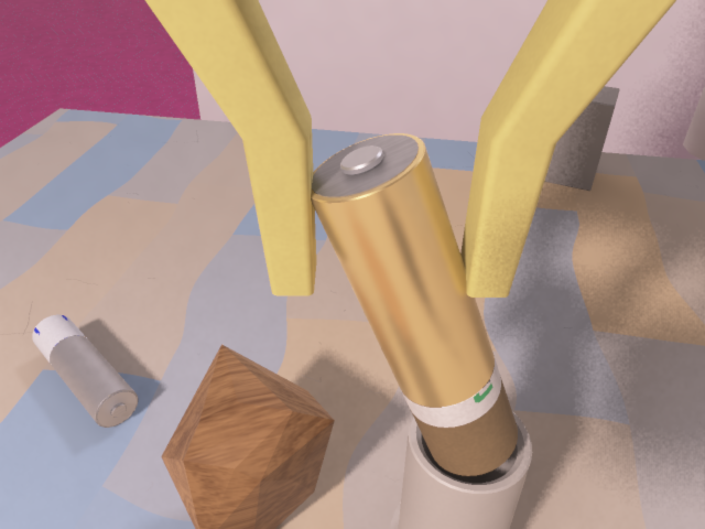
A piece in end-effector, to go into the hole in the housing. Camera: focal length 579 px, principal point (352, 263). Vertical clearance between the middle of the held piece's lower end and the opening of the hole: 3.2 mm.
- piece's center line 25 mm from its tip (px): (439, 353)
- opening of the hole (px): (469, 436)
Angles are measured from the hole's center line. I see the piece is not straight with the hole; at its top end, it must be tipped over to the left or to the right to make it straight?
It must be tipped to the right.
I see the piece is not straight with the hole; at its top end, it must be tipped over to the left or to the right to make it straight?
It must be tipped to the right.
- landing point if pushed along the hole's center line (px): (470, 446)
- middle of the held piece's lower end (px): (472, 436)
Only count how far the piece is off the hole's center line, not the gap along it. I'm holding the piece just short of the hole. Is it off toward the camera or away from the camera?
It's off toward the camera.
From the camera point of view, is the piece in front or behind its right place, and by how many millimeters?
In front, 2.3 mm
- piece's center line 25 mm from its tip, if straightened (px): (491, 349)
